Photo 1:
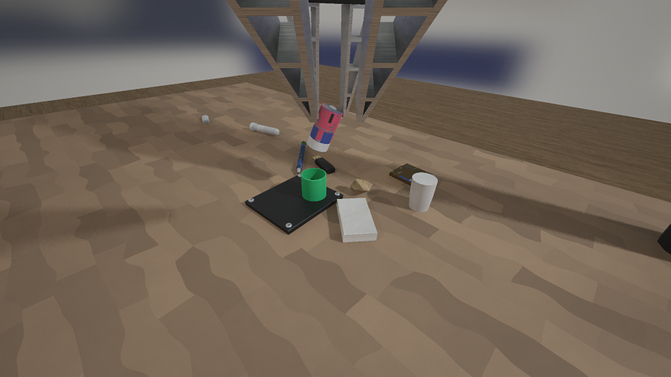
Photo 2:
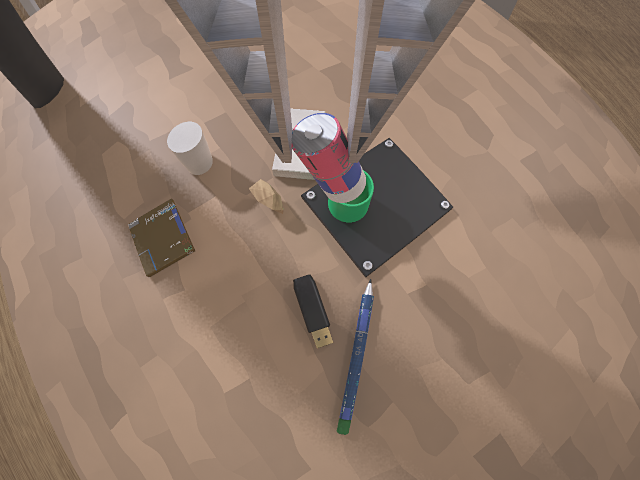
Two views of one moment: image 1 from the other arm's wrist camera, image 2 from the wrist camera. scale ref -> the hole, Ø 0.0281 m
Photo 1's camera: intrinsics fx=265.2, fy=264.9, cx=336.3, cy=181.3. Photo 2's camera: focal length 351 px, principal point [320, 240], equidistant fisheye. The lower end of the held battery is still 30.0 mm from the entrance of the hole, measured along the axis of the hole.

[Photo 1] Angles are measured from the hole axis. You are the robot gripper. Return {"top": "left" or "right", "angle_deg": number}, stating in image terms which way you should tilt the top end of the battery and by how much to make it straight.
{"top": "left", "angle_deg": 21}

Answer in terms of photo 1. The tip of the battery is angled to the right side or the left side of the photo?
It is angled to the left side.

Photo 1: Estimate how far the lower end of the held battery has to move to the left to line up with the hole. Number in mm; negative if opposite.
4.8

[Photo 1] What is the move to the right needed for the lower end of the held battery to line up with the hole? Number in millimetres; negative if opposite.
-4.8

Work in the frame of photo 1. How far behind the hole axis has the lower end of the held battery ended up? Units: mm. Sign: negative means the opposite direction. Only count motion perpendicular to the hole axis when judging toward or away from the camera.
14.6

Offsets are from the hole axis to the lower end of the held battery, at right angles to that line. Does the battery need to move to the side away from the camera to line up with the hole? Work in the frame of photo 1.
No

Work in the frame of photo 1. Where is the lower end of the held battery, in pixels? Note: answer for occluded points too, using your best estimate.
[317, 146]

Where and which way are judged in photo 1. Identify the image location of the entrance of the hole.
[313, 173]

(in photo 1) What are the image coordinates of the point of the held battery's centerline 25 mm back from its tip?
[324, 128]

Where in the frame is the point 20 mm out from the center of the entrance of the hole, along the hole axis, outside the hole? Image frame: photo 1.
[313, 159]

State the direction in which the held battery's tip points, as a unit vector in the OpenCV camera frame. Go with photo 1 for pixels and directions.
[-0.38, 0.79, 0.48]

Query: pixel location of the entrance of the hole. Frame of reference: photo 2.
[351, 185]

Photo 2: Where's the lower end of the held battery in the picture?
[345, 183]

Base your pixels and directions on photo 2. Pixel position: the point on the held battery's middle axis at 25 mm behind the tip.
[331, 160]

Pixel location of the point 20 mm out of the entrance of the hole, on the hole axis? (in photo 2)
[354, 171]

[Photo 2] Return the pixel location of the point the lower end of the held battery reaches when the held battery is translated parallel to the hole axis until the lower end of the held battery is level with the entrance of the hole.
[342, 204]

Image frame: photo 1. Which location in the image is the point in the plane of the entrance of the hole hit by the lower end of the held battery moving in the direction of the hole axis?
[317, 168]

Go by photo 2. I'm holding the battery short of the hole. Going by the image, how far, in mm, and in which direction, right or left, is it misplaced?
4.3 mm, left

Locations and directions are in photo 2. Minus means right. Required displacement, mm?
-4.3 mm
